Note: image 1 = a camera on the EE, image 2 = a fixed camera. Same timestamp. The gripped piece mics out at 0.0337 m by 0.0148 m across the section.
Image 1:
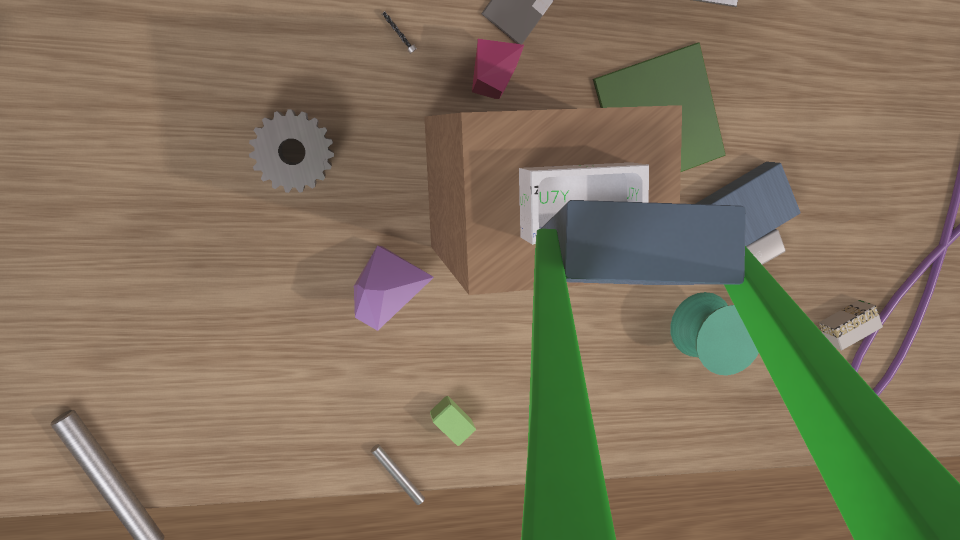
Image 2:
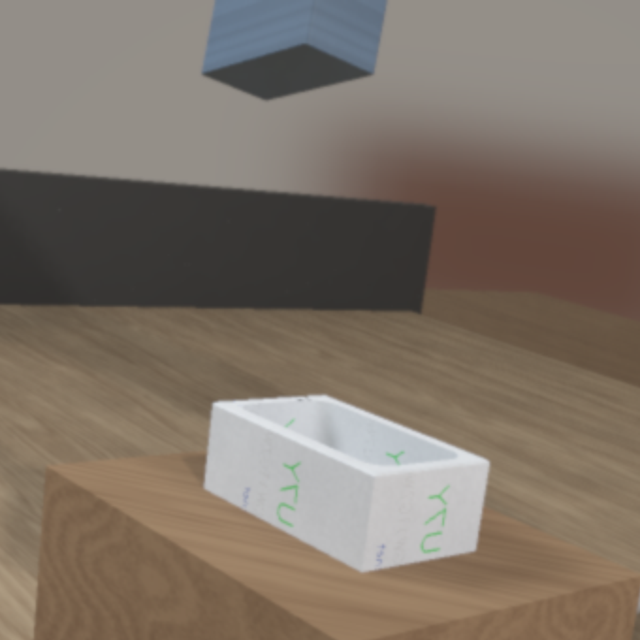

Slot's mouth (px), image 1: [591, 204]
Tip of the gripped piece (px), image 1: [597, 256]
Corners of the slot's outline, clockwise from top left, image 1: [537, 177], [642, 172], [642, 229], [539, 236]
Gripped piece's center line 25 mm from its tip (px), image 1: [614, 252]
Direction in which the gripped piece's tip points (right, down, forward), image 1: [-0.01, 0.03, 1.00]
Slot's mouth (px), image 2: [347, 430]
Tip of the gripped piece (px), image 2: [284, 74]
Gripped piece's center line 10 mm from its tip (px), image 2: [294, 19]
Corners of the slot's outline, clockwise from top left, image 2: [233, 404], [323, 399], [468, 457], [376, 468]
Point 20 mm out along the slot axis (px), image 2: [361, 321]
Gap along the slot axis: 60 mm
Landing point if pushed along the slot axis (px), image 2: [247, 403]
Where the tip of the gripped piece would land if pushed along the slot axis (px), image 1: [538, 227]
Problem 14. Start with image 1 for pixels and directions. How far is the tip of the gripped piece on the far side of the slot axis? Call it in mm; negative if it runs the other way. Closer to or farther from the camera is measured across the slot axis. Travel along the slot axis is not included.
-16
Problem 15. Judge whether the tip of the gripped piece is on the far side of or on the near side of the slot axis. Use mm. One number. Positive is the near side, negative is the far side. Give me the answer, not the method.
16
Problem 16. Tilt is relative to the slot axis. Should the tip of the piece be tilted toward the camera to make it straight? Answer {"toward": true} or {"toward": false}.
{"toward": true}
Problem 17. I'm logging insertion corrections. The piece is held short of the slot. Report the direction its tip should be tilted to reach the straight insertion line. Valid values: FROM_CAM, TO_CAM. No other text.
TO_CAM
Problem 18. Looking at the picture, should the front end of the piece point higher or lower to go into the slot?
higher
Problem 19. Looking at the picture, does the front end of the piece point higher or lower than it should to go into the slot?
lower
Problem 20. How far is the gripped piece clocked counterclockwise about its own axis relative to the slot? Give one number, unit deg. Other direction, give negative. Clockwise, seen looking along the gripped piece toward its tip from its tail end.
-5
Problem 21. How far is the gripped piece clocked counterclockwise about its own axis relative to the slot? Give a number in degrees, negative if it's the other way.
-5
